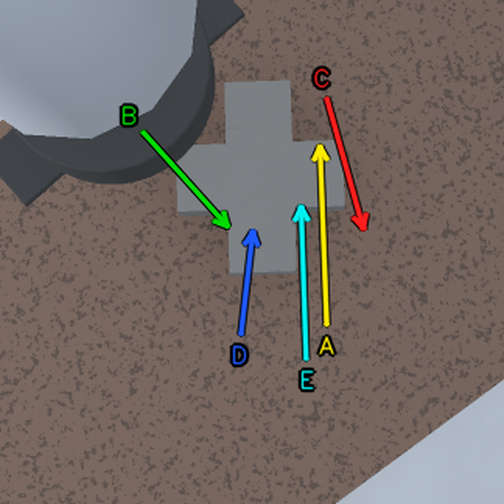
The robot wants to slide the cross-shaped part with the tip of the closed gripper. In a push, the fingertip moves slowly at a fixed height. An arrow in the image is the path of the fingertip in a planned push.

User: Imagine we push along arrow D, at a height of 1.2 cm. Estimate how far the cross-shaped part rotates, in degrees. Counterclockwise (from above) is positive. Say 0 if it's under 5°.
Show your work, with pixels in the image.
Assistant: The push goes from [241, 334] to [252, 231].
In the image, it goes mostly up.
The center of mass is at [260, 178].
The push's line passes through the center of mass.
Pushing up, through the center of mass, slides it with almost no turn.
Answer: 0
